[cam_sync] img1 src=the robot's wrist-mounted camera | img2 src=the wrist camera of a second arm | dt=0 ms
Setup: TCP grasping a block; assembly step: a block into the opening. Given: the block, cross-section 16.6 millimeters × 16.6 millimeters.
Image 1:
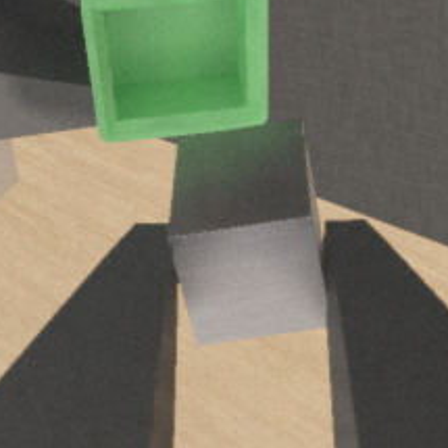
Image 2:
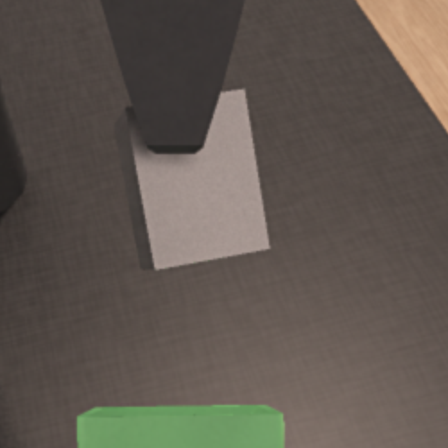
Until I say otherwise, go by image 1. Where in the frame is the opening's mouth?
(180,67)
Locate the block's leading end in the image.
(250,179)
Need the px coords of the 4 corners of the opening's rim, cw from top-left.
(103,16), (247,3), (249,113), (117,127)
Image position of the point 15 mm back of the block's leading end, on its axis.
(251,247)
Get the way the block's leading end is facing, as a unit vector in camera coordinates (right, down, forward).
[-0.01, -0.51, 0.86]
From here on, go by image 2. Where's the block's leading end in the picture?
(201,259)
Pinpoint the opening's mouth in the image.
(180,410)
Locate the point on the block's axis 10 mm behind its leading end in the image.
(190,191)
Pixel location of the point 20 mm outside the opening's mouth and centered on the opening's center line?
(178,268)
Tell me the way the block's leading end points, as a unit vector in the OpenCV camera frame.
[0.17, 0.97, 0.19]
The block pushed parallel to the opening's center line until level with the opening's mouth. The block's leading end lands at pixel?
(203,407)
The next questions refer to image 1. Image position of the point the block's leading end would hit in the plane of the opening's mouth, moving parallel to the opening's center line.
(228,81)
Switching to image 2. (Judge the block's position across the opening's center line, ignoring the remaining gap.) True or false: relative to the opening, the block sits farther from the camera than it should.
True
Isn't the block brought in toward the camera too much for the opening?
No
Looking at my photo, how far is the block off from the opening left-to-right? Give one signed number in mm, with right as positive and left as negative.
+3.4 mm
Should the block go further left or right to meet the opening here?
left
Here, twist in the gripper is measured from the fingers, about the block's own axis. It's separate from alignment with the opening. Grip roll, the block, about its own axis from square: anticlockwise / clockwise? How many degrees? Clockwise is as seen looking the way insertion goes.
10° anticlockwise
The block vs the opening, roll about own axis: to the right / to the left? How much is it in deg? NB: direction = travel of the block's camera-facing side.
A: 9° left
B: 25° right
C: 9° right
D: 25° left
C
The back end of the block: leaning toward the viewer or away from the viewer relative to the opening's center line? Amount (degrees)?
9° toward
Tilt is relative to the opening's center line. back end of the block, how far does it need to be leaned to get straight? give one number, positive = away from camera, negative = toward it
+9°
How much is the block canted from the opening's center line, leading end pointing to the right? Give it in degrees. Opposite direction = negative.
9
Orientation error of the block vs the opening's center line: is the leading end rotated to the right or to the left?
Right
